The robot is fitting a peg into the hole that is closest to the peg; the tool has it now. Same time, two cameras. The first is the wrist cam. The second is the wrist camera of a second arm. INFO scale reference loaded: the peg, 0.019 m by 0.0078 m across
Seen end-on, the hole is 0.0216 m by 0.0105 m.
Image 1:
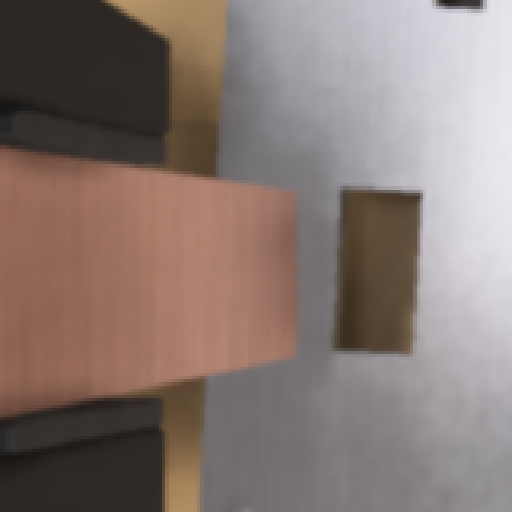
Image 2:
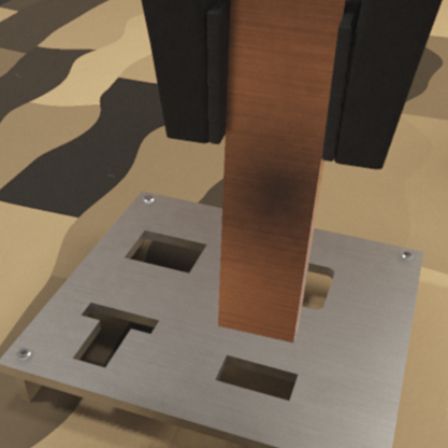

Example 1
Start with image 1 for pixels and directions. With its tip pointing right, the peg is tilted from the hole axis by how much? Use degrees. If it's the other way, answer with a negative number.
0
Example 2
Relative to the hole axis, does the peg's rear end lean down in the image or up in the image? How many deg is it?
0 degrees
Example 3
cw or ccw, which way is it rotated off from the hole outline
ccw
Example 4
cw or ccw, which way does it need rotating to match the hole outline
cw
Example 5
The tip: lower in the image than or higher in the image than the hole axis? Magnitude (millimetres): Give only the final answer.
0.2 mm lower
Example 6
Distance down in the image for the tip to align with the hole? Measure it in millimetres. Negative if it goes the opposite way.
-0.2
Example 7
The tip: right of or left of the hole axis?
left
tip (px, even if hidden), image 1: x=265, y=274
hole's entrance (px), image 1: x=377, y=271
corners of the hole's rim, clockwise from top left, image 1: x=341, y=186, x=422, y=191, x=413, y=355, x=331, y=351
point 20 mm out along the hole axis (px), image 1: x=338, y=272
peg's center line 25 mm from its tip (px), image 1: x=190, y=276
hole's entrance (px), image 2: x=257, y=377
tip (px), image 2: x=258, y=327
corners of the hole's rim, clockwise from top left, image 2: x=226, y=354, x=298, y=374, x=289, y=401, x=215, y=380
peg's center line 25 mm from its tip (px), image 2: x=266, y=246
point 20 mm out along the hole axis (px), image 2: x=262, y=326
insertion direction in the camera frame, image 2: [-0.03, 0.76, 0.65]
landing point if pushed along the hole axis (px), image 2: x=252, y=395
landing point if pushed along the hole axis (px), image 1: x=323, y=272
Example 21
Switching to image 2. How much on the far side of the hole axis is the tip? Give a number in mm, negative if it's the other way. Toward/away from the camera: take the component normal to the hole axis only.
-6.8
